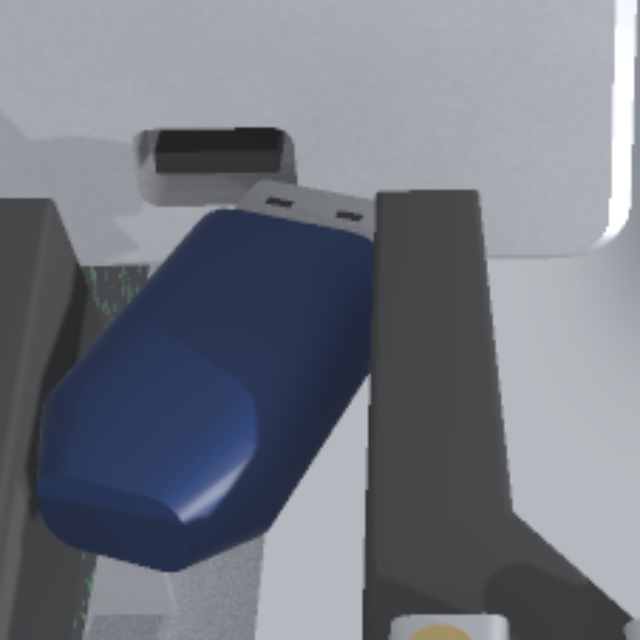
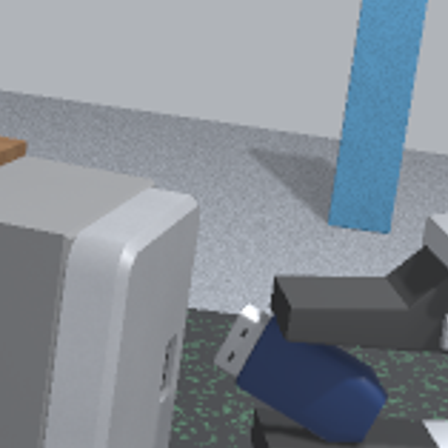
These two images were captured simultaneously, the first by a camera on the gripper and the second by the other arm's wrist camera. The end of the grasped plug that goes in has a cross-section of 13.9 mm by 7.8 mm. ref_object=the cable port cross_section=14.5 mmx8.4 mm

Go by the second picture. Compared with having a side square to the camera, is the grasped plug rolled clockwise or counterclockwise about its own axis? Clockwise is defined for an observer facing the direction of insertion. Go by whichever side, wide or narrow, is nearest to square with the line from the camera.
Counterclockwise

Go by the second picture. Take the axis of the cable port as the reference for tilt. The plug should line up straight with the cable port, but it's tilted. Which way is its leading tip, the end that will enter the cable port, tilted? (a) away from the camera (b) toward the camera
b

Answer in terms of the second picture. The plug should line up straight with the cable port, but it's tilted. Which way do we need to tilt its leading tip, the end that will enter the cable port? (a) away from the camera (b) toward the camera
a

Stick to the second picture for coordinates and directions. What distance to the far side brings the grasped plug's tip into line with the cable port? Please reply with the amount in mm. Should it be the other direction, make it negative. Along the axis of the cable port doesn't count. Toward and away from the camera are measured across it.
6.4

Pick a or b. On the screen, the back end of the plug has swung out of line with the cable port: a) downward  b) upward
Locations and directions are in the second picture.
a

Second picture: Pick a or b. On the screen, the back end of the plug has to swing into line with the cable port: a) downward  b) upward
b

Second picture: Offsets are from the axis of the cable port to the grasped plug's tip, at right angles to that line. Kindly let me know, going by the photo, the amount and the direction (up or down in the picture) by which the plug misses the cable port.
Up, 10.1 mm

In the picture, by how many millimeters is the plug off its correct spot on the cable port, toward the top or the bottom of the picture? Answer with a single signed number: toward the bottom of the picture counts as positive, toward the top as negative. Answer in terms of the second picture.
-10.1 mm
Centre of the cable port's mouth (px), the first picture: (215, 167)
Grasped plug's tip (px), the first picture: (332, 228)
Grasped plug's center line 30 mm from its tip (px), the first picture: (155, 466)
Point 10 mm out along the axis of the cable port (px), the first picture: (200, 234)
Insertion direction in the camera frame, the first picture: [0.00, -0.55, 0.83]
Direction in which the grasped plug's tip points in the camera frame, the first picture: [0.34, -0.51, 0.79]
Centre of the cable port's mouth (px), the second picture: (168, 367)
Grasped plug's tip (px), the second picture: (230, 332)
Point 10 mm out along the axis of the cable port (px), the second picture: (212, 377)
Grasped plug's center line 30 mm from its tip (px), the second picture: (350, 404)
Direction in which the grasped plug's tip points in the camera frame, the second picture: [-0.86, -0.50, 0.11]
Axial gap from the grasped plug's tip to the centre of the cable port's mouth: 13.0 mm
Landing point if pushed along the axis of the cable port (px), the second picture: (172, 320)
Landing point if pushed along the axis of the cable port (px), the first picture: (342, 141)

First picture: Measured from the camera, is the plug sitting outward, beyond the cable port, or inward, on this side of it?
Inward

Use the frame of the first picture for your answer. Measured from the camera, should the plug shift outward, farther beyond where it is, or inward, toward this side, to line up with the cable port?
Outward

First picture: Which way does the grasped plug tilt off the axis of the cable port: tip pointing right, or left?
Right

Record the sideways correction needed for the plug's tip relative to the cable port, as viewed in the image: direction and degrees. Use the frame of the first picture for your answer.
Left, 20°
